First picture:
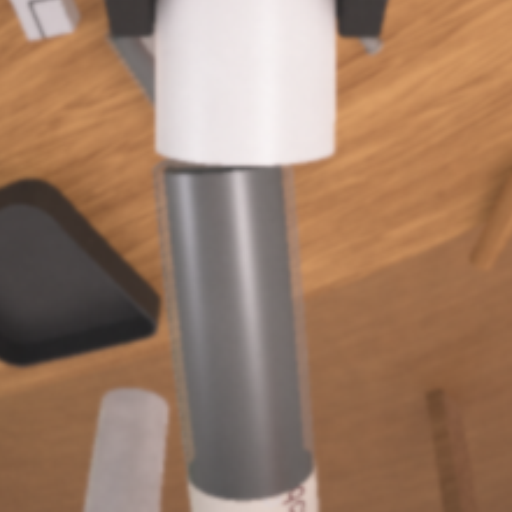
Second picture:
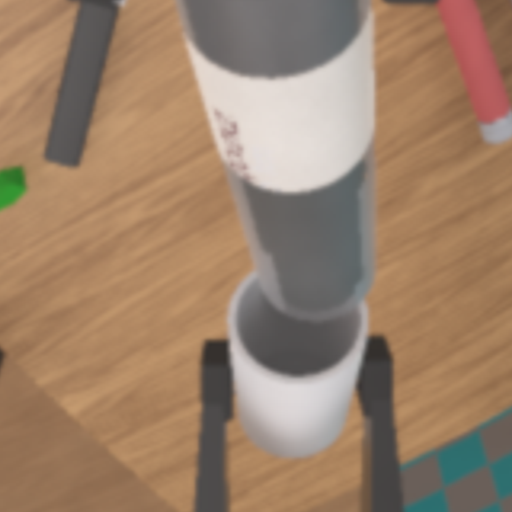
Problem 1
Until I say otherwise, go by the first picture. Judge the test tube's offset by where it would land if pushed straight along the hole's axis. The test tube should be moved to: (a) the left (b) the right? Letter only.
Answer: b

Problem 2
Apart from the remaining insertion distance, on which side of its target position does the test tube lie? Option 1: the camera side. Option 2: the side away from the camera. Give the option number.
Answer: 2

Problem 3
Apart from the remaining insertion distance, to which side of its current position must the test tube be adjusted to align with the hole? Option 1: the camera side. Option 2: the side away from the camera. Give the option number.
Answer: 1

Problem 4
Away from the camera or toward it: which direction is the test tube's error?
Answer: Away from the camera.

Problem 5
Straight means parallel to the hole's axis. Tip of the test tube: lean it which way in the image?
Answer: Right

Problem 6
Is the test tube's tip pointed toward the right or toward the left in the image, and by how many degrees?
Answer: Toward the left, 5°

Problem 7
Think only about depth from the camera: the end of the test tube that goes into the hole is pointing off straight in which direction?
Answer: Away from the camera

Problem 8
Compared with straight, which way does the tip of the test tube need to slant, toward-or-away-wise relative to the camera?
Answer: Toward the camera
